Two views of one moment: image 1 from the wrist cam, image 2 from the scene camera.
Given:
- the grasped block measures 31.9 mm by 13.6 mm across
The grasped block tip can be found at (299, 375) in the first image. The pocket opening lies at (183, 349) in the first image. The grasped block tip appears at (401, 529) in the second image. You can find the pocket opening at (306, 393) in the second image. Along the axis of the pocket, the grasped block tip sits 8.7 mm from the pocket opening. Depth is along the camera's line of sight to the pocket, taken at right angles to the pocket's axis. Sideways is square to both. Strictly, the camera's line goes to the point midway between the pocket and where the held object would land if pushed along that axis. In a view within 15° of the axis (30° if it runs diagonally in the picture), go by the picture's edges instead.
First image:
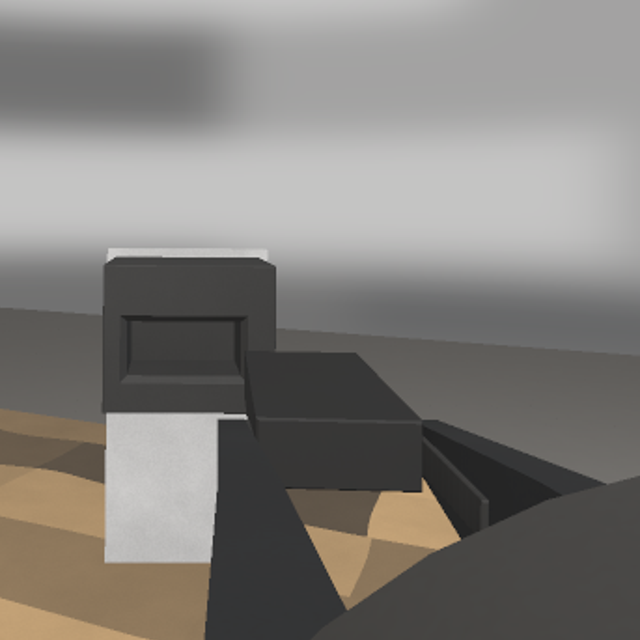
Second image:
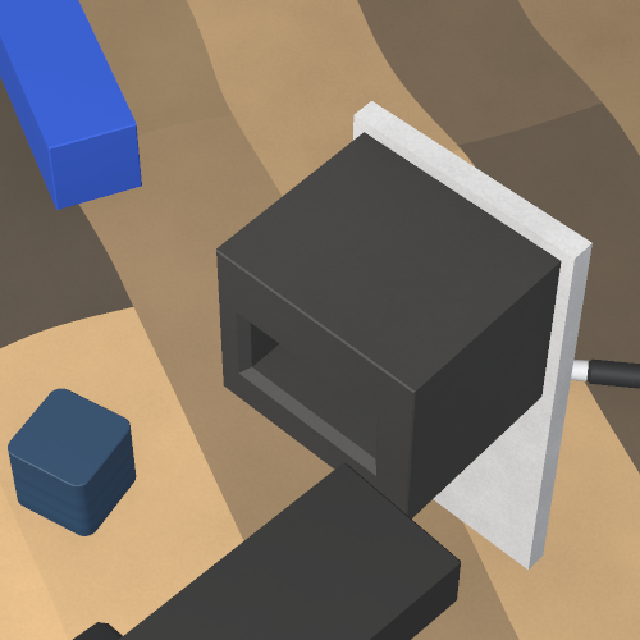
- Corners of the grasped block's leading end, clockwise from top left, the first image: (246, 352), (354, 354), (354, 398), (246, 395)
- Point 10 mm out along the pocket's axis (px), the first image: (184, 356)
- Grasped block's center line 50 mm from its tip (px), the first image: (324, 425)
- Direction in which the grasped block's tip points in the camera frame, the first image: [0.06, 0.02, 1.00]
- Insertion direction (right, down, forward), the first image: [-0.01, 0.02, 1.00]
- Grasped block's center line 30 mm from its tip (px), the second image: (289, 621)
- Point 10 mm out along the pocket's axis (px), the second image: (272, 423)
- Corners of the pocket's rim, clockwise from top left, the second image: (243, 323), (371, 416), (369, 465), (245, 372)
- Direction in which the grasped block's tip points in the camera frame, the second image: [0.72, -0.53, 0.44]
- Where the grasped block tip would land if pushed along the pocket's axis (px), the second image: (430, 502)
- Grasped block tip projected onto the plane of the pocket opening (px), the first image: (294, 368)
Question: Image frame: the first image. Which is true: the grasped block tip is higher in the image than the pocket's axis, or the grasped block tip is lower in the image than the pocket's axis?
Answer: Lower
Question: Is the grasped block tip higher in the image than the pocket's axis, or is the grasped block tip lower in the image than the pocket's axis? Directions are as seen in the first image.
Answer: Lower
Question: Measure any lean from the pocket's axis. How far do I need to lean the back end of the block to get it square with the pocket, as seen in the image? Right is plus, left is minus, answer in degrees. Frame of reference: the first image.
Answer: 3.7°
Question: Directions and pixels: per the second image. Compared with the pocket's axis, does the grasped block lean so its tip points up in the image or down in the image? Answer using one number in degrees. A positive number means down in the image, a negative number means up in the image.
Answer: 3.4
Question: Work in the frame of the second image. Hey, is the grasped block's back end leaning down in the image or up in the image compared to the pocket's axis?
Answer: Up
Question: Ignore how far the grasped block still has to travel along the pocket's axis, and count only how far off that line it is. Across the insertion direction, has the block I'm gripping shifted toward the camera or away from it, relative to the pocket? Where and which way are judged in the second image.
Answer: It has shifted toward the camera.
